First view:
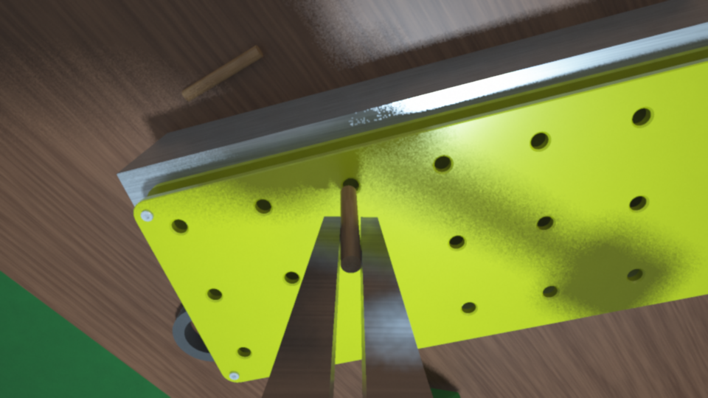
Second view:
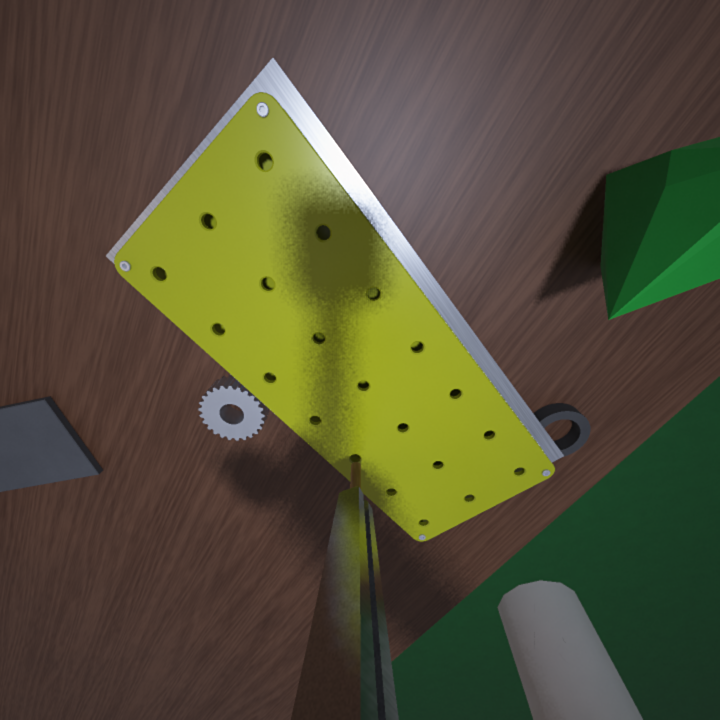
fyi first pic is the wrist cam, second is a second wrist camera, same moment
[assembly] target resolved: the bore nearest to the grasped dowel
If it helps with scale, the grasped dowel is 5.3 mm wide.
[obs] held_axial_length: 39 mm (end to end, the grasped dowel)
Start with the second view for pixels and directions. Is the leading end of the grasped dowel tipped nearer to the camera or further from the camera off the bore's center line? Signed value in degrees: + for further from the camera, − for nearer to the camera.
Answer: +2.1

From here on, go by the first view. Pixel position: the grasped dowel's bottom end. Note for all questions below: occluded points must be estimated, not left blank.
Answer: [348, 192]

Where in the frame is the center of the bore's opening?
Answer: [350, 186]

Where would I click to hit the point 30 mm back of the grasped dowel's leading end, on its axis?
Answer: [350, 243]

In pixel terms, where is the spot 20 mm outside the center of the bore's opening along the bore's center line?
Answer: [350, 215]

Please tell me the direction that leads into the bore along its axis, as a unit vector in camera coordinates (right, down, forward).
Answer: [0.00, -0.45, 0.89]

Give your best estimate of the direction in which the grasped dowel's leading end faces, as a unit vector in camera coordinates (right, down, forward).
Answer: [-0.03, -0.47, 0.88]

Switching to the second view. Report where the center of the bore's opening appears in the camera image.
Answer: [355, 459]

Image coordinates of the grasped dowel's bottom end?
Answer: [356, 466]

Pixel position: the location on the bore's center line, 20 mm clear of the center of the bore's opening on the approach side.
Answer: [354, 488]

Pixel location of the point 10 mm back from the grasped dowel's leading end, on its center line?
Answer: [355, 479]

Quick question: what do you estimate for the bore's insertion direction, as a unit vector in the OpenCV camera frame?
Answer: [0.01, -0.43, 0.90]

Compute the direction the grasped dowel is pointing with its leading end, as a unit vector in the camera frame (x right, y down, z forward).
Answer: [0.01, -0.39, 0.92]

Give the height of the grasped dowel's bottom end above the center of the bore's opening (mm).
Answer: 4.5 mm

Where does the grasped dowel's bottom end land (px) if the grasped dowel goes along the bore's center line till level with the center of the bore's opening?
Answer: [356, 460]

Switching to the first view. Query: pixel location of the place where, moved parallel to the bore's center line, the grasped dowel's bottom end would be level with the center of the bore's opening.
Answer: [348, 187]
